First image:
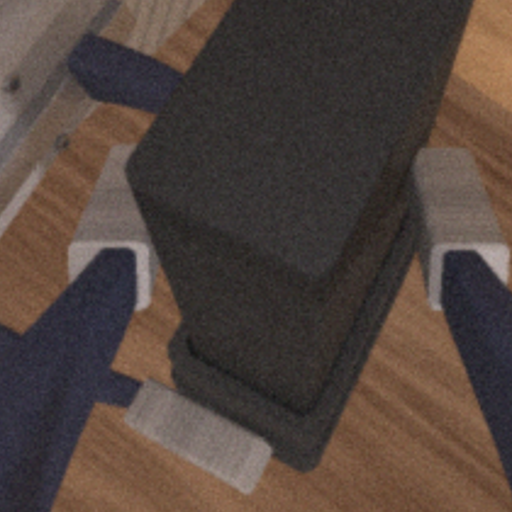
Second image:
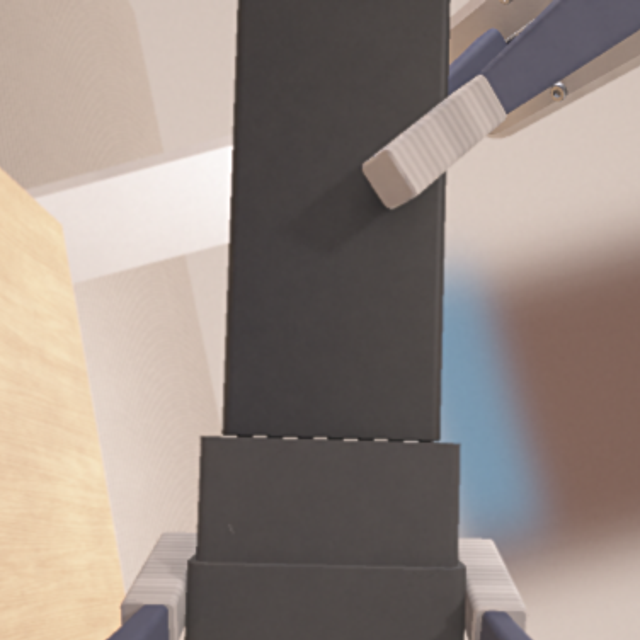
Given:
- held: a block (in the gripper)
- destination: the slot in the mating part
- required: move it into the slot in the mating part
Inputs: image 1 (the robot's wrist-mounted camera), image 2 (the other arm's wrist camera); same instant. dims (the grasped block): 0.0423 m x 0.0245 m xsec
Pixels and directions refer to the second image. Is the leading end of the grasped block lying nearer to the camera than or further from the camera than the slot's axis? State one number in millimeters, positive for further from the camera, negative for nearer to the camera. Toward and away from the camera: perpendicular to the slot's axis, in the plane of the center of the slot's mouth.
+0.3
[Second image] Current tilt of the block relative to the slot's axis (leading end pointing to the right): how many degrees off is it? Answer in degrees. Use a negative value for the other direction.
0
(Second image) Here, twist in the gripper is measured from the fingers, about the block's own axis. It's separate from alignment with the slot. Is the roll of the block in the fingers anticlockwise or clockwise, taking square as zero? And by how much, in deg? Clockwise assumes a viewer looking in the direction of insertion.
27° clockwise
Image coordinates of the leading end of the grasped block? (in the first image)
(303, 274)
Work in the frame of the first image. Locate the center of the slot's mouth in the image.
(301, 273)
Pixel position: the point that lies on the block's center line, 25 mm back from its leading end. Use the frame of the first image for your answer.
(305, 235)
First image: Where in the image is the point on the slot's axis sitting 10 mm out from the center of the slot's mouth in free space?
(302, 259)
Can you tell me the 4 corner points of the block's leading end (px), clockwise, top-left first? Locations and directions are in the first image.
(298, 152), (408, 207), (308, 414), (188, 347)
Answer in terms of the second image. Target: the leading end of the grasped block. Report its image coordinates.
(331, 438)
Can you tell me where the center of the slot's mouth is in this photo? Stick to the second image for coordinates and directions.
(331, 439)
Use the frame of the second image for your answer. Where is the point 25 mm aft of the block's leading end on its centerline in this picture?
(335, 319)
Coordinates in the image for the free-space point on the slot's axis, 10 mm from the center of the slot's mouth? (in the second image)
(332, 391)
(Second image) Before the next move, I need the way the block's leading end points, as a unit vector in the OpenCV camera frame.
[-0.03, 1.00, -0.04]
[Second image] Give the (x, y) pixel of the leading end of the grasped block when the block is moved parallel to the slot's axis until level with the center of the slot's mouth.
(331, 439)
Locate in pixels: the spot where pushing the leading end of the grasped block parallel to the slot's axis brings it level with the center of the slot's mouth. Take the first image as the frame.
(303, 274)
